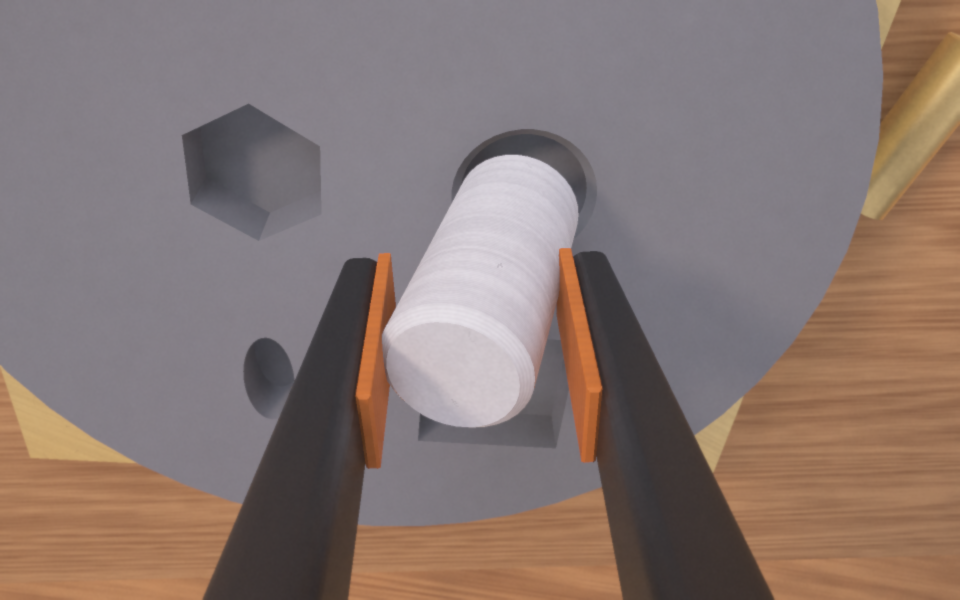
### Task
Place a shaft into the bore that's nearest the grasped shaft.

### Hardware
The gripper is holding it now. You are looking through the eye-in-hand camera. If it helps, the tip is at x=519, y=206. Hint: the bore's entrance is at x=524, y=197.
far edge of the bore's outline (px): x=531, y=250
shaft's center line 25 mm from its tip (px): x=493, y=271
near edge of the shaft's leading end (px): x=513, y=159
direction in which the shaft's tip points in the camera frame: [0.23, -0.57, 0.79]
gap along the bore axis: 6 mm
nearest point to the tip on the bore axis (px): x=525, y=209
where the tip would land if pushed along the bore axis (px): x=517, y=193
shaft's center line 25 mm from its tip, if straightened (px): x=527, y=272
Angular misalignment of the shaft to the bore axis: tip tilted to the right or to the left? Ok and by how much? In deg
15° right
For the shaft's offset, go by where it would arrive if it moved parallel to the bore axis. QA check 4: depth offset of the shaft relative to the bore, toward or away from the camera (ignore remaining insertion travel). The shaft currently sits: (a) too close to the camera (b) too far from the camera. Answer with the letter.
a
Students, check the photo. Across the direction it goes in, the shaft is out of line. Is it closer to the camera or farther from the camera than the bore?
Closer
